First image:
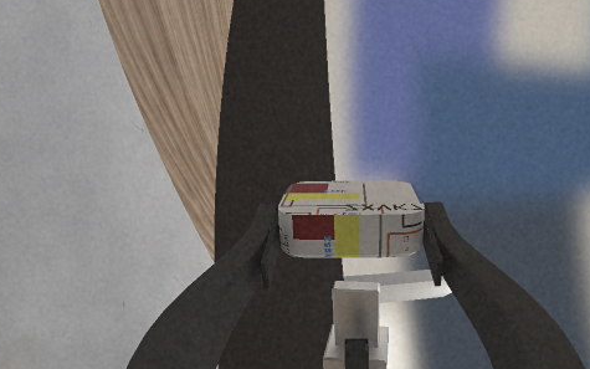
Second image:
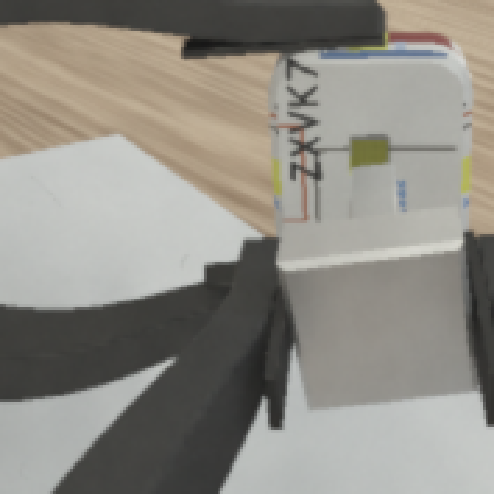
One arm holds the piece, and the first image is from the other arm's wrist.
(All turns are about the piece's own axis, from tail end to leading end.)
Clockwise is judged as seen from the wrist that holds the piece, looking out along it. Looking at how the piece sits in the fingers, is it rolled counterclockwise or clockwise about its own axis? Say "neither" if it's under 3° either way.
Counterclockwise
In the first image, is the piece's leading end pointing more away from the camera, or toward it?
Toward
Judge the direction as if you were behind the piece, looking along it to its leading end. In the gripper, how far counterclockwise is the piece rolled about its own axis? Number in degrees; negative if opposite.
7
